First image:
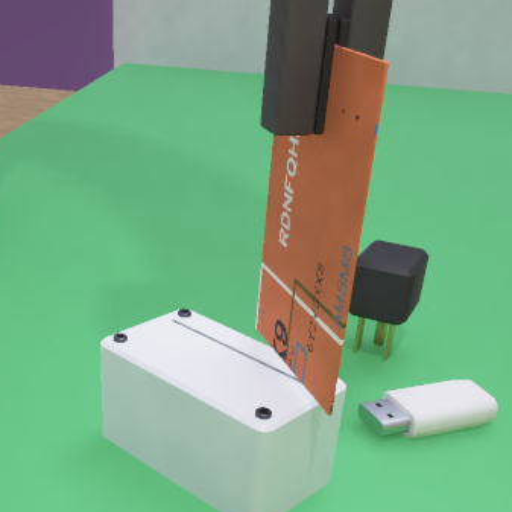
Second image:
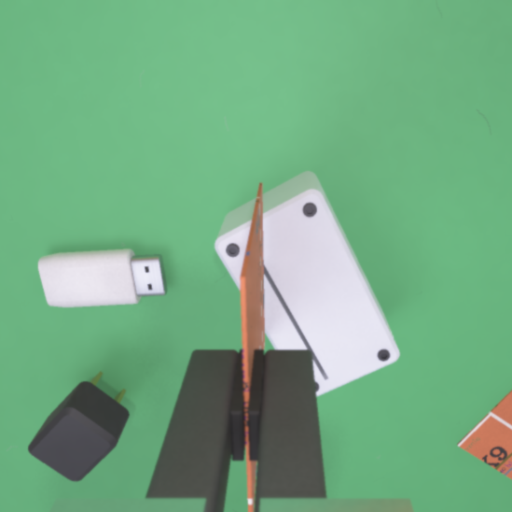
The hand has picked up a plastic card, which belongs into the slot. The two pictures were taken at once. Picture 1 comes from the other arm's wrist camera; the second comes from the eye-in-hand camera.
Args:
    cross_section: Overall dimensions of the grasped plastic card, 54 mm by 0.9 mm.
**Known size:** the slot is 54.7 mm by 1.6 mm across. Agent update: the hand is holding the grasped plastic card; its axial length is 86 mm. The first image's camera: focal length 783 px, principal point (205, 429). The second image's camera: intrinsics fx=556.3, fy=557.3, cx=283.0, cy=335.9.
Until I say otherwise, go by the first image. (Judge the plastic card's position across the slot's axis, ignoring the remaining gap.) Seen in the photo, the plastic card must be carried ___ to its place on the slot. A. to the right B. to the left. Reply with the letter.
B
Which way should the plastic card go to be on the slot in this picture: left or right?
left
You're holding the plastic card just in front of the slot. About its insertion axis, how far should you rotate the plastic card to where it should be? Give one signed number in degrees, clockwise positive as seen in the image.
-28°
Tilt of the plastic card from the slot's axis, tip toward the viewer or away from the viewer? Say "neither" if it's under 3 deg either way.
neither
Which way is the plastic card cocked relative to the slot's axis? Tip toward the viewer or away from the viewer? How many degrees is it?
0 deg
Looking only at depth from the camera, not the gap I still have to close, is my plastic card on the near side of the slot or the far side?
It's on the near side.
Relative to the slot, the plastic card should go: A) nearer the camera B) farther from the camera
B
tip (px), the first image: (289, 368)
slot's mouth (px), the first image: (233, 349)
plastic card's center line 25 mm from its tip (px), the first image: (299, 288)
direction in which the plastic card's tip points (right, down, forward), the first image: [-0.05, 0.84, 0.55]
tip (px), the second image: (262, 266)
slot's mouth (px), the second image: (292, 319)
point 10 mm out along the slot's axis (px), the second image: (293, 331)
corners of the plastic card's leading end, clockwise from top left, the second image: (259, 187), (262, 187), (264, 336), (262, 336)
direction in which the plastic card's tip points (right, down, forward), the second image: [0.00, -0.43, 0.90]
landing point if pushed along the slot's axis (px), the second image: (262, 263)
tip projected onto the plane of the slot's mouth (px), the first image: (288, 376)
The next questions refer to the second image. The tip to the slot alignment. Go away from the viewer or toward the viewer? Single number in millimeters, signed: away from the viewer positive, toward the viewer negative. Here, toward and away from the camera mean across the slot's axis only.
20
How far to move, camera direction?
20 mm away from the camera.
